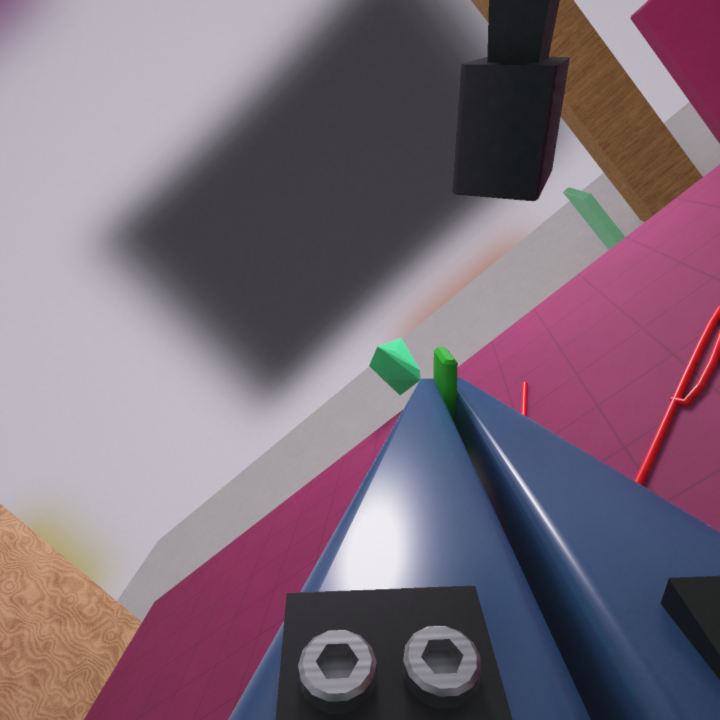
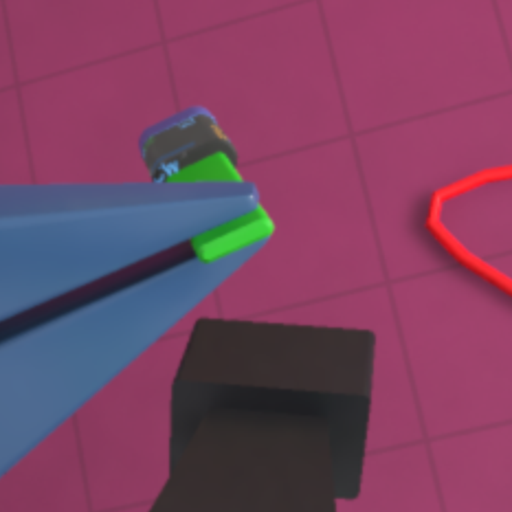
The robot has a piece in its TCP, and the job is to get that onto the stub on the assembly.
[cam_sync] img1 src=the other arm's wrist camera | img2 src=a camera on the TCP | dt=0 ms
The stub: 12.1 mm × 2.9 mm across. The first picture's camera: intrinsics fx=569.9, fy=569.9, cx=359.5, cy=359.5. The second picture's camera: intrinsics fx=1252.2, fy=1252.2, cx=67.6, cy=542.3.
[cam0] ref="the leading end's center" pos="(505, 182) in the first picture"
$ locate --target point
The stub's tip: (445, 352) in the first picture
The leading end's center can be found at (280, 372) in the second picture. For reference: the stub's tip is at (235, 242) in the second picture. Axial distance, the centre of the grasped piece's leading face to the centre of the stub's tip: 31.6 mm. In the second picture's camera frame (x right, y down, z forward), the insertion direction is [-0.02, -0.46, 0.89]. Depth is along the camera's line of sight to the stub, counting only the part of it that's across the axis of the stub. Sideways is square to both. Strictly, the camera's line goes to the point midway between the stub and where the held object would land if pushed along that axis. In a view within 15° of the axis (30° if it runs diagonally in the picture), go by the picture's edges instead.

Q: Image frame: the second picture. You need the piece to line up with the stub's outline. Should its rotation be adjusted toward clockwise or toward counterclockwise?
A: It should be adjusted toward counterclockwise.

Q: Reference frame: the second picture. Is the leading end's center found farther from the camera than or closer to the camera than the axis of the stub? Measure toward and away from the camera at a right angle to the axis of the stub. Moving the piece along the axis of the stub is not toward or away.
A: Farther
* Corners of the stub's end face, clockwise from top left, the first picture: (437, 346), (444, 346), (454, 359), (446, 359)
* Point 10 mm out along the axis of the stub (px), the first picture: (446, 301)
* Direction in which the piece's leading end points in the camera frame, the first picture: [0.01, 0.86, 0.51]
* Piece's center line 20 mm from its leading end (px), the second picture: (265, 443)
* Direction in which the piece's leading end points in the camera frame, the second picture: [0.23, -0.54, 0.81]
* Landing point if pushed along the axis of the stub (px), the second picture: (246, 303)
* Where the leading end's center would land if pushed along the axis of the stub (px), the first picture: (496, 354)

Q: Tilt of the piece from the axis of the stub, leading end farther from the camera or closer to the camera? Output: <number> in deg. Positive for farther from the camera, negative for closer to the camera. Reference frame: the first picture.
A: 15

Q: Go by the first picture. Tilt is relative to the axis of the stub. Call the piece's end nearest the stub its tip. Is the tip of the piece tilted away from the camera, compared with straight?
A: Yes
